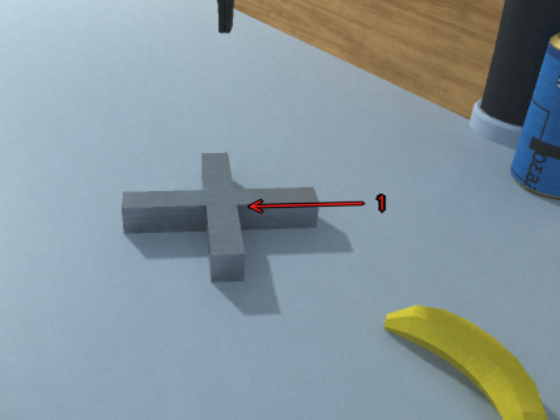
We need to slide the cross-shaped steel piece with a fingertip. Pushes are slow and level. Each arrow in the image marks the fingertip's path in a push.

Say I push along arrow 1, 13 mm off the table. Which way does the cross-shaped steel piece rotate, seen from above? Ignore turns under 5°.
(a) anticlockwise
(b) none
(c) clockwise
b
